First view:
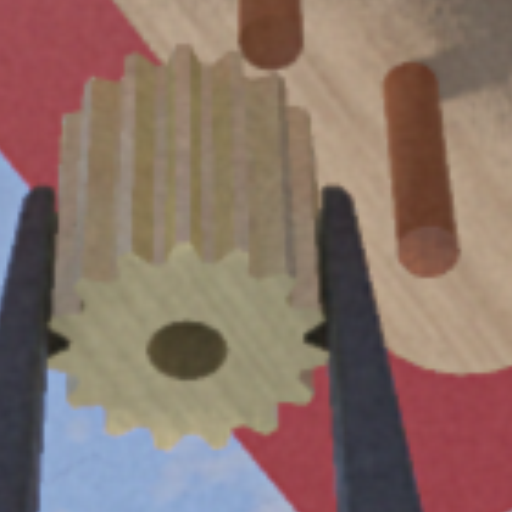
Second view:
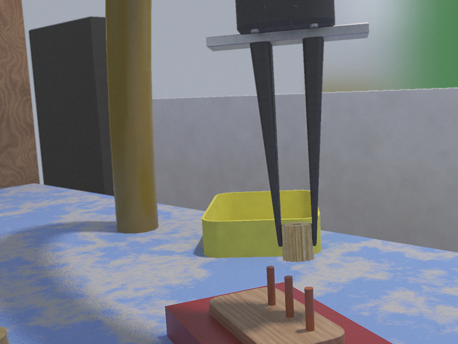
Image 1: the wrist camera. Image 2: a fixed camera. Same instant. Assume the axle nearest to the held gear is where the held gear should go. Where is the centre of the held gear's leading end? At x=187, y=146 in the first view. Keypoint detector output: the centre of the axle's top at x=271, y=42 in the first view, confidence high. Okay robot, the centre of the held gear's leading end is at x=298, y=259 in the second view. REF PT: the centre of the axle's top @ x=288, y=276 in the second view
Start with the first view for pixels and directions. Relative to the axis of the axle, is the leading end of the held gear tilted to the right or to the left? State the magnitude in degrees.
1° left

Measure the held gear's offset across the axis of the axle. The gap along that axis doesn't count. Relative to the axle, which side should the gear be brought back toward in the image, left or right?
Right

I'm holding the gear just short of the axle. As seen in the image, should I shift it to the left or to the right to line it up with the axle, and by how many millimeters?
To the right, 6.4 mm

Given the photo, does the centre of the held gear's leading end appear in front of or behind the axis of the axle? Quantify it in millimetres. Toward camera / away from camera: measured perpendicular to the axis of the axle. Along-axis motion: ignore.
2.8 mm behind

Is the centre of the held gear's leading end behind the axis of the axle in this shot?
yes

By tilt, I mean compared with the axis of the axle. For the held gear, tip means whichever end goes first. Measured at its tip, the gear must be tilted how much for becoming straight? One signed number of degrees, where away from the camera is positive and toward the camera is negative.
+6°

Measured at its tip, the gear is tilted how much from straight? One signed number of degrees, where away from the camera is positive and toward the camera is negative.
-6°

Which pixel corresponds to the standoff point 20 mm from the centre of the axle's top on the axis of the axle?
x=273, y=188

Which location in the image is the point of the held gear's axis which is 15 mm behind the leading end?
x=187, y=283

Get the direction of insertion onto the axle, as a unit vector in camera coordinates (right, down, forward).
[0.02, -0.43, 0.90]

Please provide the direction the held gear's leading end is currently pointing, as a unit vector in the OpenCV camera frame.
[0.00, -0.52, 0.85]

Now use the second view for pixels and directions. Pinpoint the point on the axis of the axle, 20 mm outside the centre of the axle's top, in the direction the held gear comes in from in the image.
x=287, y=245

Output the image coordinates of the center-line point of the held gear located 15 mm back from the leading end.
x=297, y=234

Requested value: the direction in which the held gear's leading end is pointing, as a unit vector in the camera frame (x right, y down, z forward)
[0.06, 1.00, 0.04]

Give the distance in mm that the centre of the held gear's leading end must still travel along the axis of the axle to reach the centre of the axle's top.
10.4 mm

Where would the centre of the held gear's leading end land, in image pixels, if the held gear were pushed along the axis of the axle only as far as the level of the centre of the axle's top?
x=299, y=275

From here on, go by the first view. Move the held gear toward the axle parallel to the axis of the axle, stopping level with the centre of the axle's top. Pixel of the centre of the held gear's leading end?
x=190, y=72

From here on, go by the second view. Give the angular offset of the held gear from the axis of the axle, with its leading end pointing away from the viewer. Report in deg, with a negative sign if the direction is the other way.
-6

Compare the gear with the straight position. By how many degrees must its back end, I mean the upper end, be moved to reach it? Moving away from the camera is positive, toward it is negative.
-6°
